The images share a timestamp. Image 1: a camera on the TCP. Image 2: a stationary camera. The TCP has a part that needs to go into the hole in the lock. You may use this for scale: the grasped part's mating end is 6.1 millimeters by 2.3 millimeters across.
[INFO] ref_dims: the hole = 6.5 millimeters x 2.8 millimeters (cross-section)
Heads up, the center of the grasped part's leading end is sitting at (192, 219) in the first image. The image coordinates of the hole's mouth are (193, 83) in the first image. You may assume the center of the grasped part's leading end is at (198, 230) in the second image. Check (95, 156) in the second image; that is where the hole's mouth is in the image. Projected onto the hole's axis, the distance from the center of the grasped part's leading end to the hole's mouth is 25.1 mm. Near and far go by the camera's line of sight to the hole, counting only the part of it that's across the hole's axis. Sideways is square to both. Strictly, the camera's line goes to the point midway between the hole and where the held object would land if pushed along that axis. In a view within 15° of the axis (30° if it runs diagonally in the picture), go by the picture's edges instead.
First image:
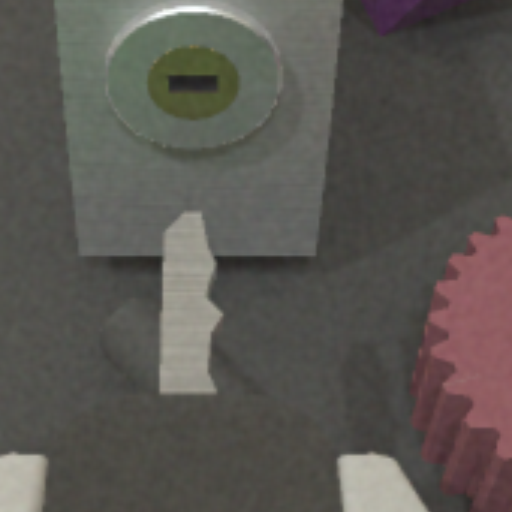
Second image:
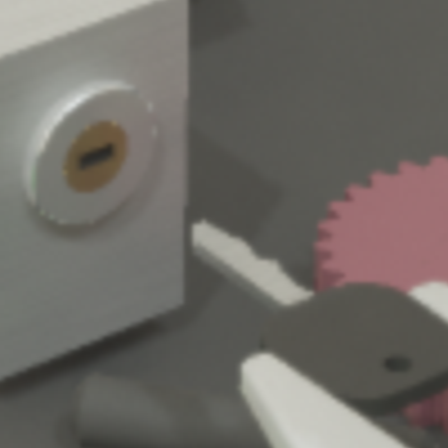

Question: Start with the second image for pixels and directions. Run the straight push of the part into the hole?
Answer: Yes. It's lined up and straight, so slide it straight in.
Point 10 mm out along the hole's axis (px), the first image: (193, 133)
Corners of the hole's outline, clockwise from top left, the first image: (167, 74), (218, 74), (218, 92), (168, 92)
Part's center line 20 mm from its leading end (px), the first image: (192, 365)
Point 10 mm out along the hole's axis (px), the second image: (136, 185)
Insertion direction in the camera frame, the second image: [-0.56, -0.41, 0.72]
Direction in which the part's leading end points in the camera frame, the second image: [-0.56, -0.41, 0.72]
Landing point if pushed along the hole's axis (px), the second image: (95, 156)
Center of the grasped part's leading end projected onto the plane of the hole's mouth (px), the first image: (192, 83)
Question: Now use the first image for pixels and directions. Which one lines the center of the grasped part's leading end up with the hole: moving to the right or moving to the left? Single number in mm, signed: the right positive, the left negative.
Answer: 0
